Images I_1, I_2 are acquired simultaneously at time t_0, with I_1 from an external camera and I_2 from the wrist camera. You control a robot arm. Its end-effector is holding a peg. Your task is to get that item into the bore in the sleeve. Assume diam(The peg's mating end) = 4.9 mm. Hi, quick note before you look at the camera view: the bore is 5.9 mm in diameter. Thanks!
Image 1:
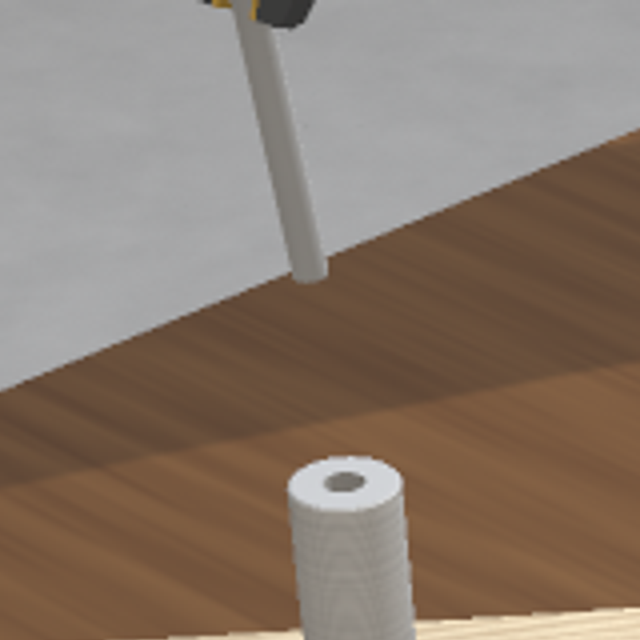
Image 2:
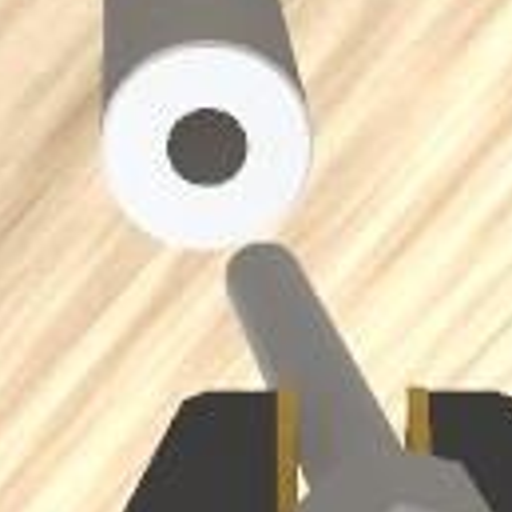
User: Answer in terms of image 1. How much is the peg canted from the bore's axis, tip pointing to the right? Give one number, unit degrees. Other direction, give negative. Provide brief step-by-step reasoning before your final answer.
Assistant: Tip at (310, 274)
30 mm back along its center line: (265, 70)
If it were straight, that would be at (289, 64)
The difference has a component of 24.4 px to the left
At about 7.84 px/mm, that's 24.4 / 7.84 = 3.1 mm
Its tail end leans asin(3.1 / 30) = 6° that way, so its tip points to the right
Answer: 6
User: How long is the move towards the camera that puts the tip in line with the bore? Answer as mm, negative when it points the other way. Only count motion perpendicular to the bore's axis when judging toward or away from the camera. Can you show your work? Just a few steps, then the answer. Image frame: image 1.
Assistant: Image 1: tip at (310, 274), bore at (344, 482)
Image 2: tip at (263, 280), bore at (207, 147)
Let g be the gap along the axis, d the offset away from image 1's camera, and s the offset to the right in image 1
s ≈ -1.6 mm
In image 1 it looks 28.0 mm out along the axis: 0.88 g + 0.47 d = 28.0
In image 2 it looks 8.5 mm out along the axis: 0.26 g + 0.78 d + 0.57 s = 8.5
Solving: g = 30.9 mm, d = 1.8 mm
Answer: 1.8
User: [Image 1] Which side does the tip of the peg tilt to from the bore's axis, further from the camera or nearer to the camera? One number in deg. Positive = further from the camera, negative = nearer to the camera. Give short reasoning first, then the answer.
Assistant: If it were straight, the peg would be seen about 64° from end-on
It's seen about 63° from end-on
Its tail end leans 64 - 63 = 1° nearer to the camera, so its tip points further from the camera
Answer: 1
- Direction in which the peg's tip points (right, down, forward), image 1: [0.06, 0.79, 0.61]
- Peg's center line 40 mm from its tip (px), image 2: (348, 451)
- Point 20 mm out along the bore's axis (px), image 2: (216, 225)
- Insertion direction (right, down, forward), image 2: [-0.05, -0.24, 0.97]
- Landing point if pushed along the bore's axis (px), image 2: (243, 152)
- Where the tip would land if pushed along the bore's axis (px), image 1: (331, 476)
